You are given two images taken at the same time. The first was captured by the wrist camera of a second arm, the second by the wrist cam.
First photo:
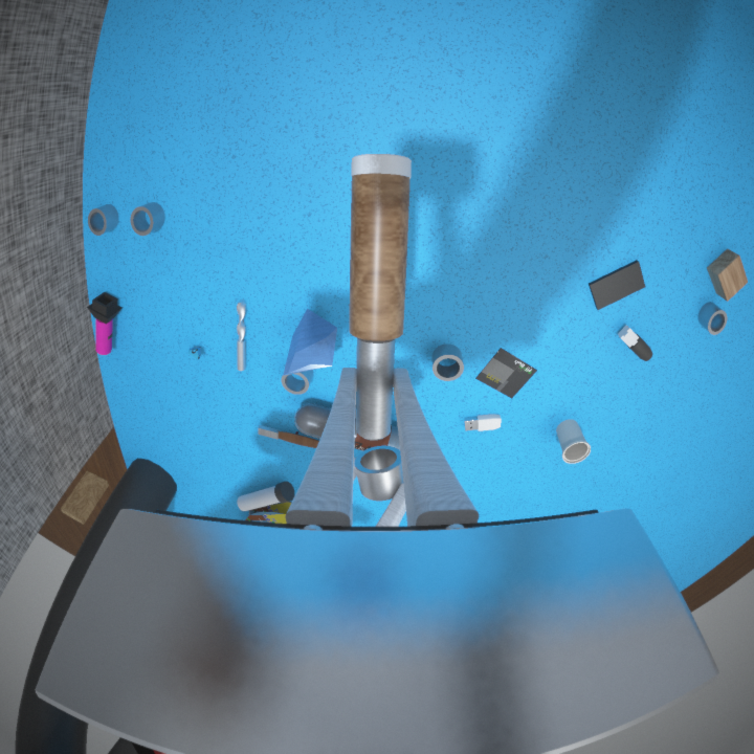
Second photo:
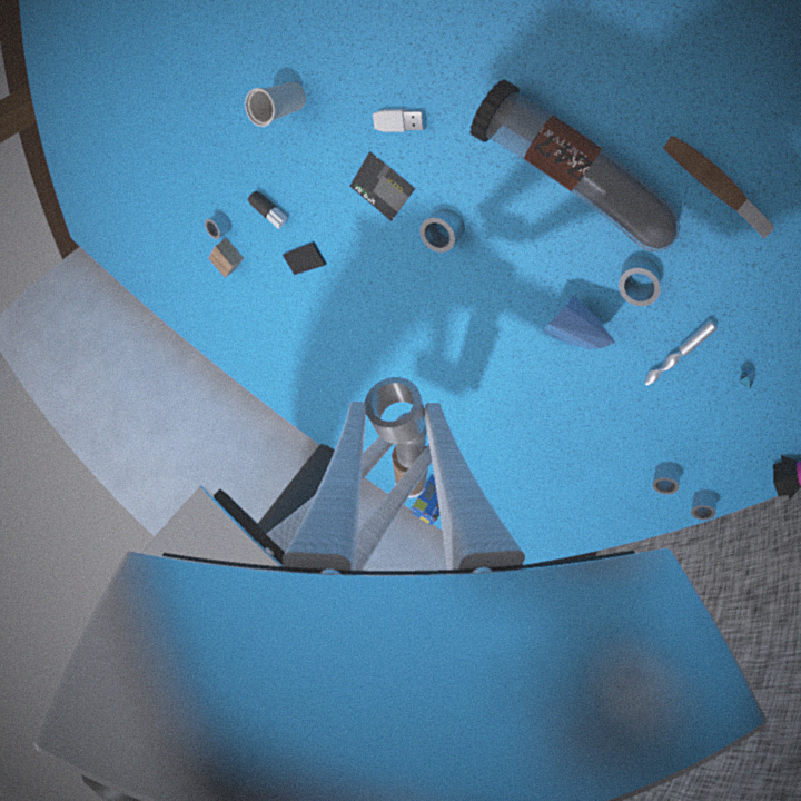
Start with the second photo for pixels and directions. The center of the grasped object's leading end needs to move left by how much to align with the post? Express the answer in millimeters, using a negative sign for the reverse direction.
-4.8

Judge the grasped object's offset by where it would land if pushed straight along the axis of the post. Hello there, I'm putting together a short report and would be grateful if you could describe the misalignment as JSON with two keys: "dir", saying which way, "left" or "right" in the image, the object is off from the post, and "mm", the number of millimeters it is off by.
{"dir": "left", "mm": 4.8}

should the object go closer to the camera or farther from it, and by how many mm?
farther from the camera, 1.5 mm

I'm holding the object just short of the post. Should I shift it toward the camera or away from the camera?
I should shift it away from the camera.

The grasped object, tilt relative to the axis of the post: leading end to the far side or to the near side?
Near side

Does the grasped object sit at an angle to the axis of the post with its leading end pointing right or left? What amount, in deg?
Right, 10°

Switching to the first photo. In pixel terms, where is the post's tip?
(373,433)

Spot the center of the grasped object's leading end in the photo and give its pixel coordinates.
(378,458)

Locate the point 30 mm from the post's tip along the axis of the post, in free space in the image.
(371,480)

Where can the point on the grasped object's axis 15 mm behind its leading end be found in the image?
(382,482)

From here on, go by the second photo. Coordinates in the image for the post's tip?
(410,425)

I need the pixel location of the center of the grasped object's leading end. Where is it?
(400,419)

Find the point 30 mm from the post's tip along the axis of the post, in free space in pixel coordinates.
(410,399)

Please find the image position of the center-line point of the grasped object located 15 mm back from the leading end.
(393,403)

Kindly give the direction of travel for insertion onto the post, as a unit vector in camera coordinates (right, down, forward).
[0.03, 0.42, 0.91]

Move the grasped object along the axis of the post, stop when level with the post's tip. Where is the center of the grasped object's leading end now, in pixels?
(400,429)

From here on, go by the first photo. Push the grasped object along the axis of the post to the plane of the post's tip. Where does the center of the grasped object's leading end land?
(379,438)

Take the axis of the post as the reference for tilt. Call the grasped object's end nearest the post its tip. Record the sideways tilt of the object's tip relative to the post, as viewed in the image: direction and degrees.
Left, 11°

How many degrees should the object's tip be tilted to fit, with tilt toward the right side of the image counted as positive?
11°
